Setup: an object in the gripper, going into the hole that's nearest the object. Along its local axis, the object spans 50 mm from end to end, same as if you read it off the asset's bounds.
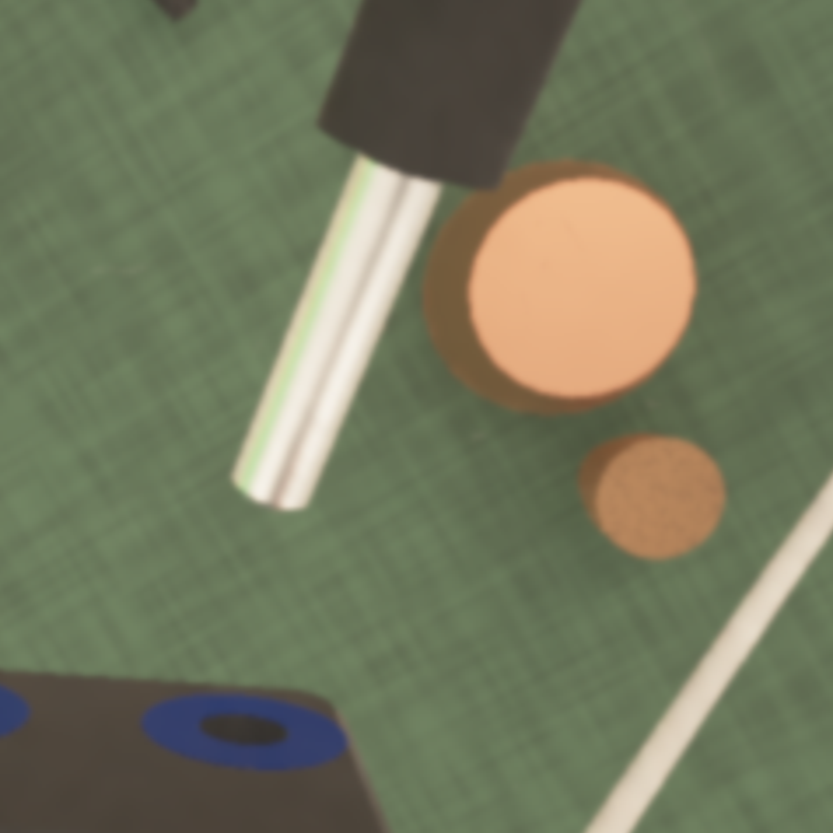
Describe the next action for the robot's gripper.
Tilt the object's back end 16° to the left and 13° further from the camera, pivoting on its tip. Then guide it straight in.
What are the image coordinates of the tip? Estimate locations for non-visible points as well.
[266, 497]
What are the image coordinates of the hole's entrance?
[243, 729]
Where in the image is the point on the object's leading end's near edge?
[263, 508]
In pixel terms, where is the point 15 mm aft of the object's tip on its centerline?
[380, 217]
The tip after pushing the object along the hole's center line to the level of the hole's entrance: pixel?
[246, 730]
